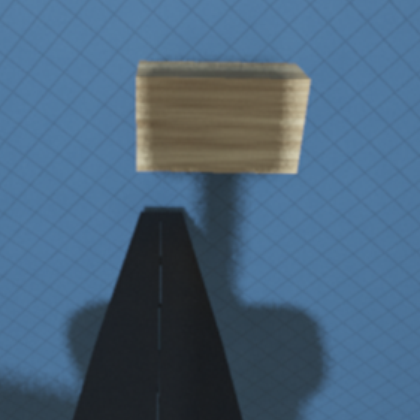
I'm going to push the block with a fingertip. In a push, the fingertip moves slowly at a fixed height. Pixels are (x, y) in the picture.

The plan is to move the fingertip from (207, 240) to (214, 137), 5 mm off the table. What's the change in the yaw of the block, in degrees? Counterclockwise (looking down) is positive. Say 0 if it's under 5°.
0
